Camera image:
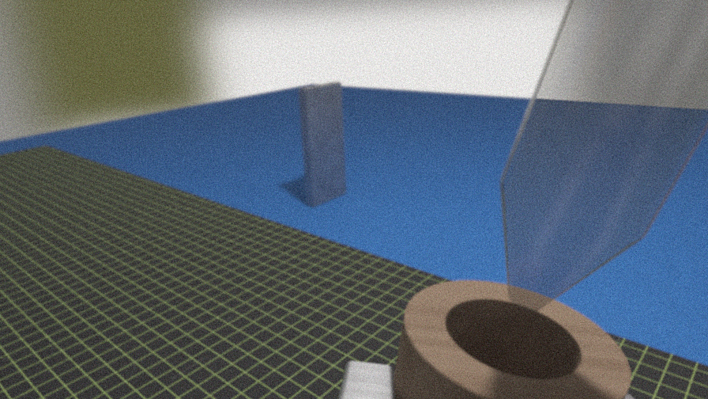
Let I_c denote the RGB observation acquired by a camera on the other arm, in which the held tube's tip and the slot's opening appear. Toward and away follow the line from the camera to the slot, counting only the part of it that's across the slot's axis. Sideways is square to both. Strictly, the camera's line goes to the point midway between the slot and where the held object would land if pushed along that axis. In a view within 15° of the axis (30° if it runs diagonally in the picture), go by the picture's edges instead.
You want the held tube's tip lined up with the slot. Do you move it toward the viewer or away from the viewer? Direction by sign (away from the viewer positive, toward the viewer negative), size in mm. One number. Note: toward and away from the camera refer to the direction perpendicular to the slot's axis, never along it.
-1.7
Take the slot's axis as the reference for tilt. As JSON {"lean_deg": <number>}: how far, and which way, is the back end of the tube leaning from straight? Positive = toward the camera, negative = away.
{"lean_deg": 5}
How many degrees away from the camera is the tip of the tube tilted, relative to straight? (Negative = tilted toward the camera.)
5°
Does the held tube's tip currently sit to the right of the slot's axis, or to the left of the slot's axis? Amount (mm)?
Right, 0.6 mm
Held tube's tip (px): [524, 300]
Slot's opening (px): [511, 334]
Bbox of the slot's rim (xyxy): [445, 299, 581, 379]
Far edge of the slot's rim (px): [519, 304]
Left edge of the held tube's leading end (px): [508, 294]
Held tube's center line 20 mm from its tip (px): [580, 181]
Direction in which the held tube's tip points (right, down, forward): [-0.18, 0.86, 0.48]
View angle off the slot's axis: 59°
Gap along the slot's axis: 5.1 mm
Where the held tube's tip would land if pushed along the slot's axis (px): [516, 329]
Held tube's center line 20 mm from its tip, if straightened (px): [558, 171]
